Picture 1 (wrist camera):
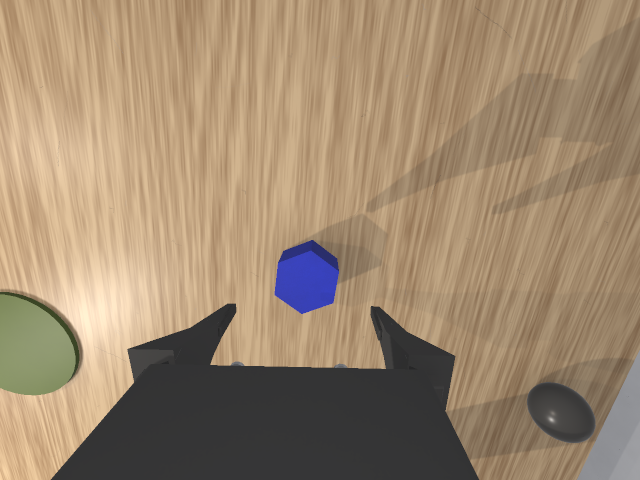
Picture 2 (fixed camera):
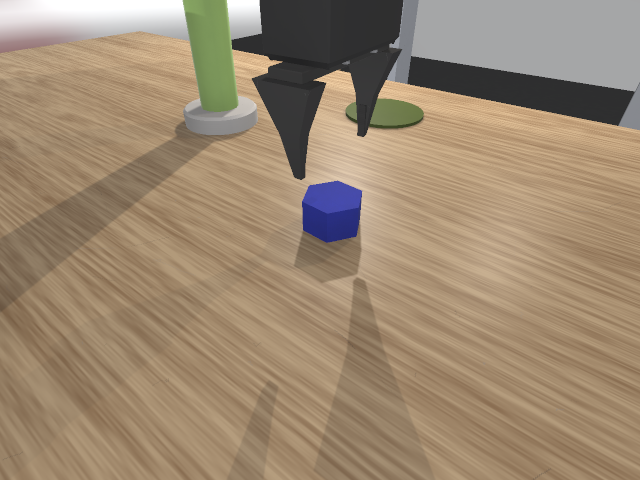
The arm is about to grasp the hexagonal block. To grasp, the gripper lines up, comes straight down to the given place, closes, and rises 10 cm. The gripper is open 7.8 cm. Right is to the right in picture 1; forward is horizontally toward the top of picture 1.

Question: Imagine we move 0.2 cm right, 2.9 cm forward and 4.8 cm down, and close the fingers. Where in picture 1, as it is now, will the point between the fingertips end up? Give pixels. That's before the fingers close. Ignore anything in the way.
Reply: (310, 238)

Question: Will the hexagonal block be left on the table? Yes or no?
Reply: Yes

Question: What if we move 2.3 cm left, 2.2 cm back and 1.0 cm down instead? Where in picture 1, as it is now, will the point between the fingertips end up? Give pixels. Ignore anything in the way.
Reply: (268, 330)

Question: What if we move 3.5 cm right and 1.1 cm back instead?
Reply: (363, 325)
